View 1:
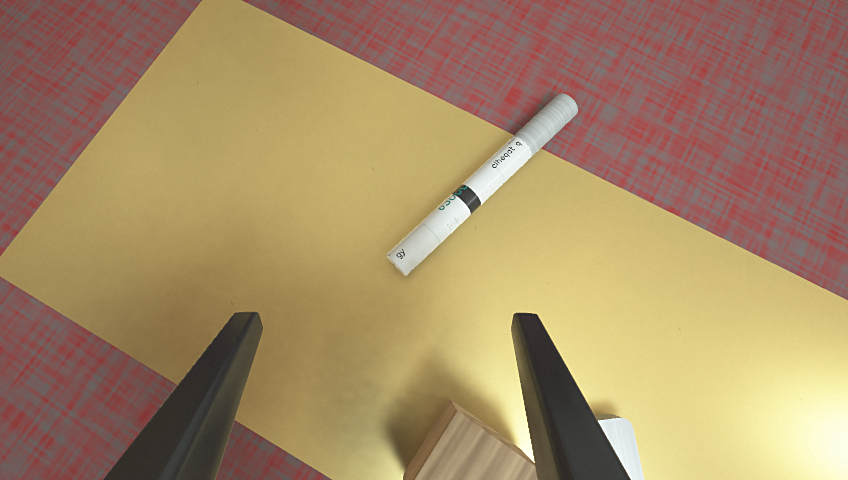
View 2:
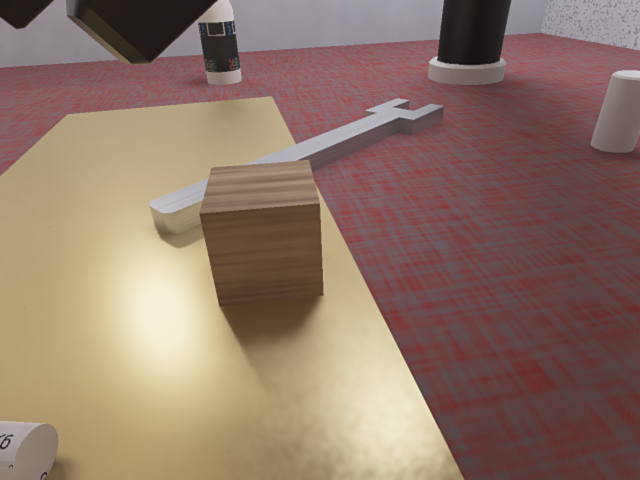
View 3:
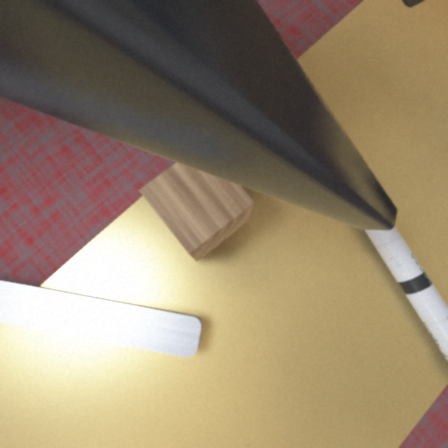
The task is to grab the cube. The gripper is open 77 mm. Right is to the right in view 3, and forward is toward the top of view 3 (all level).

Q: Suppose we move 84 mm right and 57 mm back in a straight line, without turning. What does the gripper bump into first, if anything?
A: Nothing
